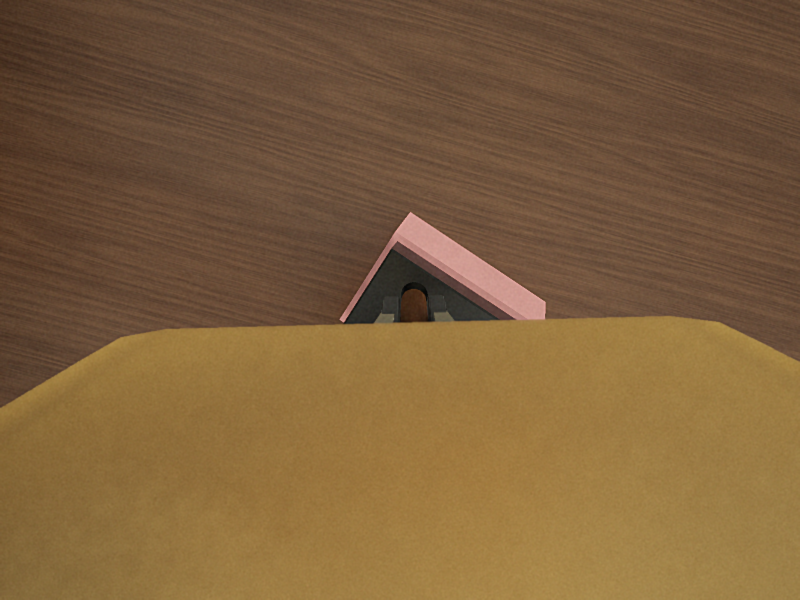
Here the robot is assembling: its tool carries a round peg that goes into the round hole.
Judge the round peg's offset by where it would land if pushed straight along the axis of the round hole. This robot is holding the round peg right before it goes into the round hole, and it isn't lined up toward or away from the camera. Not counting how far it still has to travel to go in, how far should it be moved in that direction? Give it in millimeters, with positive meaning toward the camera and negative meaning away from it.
-1.4 mm

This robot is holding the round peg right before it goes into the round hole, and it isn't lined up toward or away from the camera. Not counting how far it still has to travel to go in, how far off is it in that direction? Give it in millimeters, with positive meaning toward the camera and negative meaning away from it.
+1.4 mm

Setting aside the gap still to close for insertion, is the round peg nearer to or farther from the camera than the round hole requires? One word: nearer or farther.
nearer

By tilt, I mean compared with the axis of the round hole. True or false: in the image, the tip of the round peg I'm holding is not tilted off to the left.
False

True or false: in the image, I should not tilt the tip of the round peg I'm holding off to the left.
True

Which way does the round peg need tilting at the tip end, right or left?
Right

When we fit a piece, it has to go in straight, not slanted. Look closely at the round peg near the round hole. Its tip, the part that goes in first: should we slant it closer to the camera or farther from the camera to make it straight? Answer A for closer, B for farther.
A
